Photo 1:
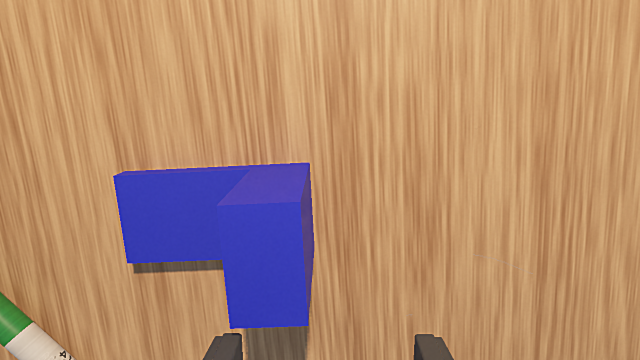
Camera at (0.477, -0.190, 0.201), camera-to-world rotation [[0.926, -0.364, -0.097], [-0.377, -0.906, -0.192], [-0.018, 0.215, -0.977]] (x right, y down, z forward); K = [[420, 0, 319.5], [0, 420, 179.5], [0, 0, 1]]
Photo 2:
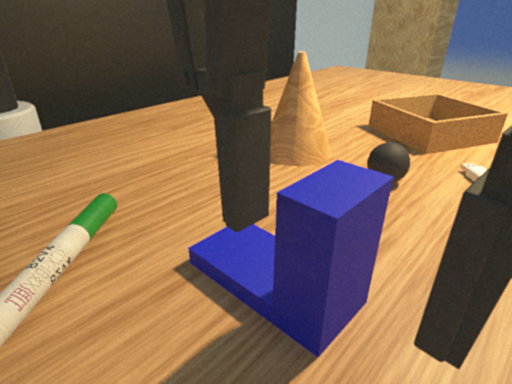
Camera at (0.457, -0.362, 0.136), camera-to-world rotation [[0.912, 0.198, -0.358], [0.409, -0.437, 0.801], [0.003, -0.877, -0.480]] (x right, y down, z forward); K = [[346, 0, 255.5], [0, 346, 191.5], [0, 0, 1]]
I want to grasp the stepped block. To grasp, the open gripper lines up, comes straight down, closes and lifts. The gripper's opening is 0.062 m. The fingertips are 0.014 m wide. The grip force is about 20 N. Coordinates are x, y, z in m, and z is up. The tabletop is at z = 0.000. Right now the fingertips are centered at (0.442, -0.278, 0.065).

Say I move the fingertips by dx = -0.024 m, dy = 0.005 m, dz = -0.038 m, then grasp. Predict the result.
The fingers miss it, and close on air.
